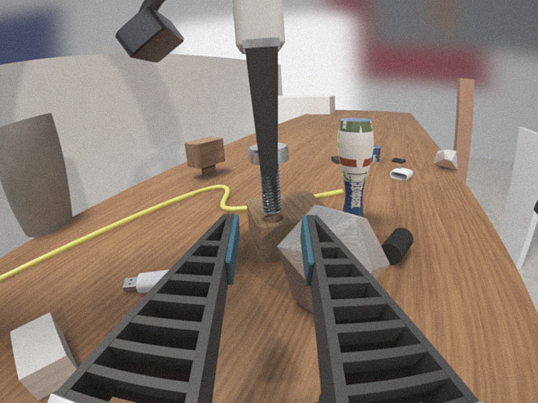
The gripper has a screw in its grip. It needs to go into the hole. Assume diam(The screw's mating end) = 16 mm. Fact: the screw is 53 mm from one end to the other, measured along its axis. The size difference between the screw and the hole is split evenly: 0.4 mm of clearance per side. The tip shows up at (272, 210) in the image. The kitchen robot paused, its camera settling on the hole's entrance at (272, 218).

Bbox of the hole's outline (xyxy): [262, 213, 283, 222]
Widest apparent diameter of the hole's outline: 21 px
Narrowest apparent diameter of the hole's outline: 9 px
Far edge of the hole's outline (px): (272, 213)
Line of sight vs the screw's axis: 65 degrees
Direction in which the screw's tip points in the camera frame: [0.06, 0.92, 0.40]
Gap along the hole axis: 5 mm
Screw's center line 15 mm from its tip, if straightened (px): (270, 193)
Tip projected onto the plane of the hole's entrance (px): (272, 216)

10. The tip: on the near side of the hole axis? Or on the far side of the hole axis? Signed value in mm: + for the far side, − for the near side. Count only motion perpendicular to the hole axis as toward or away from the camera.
4
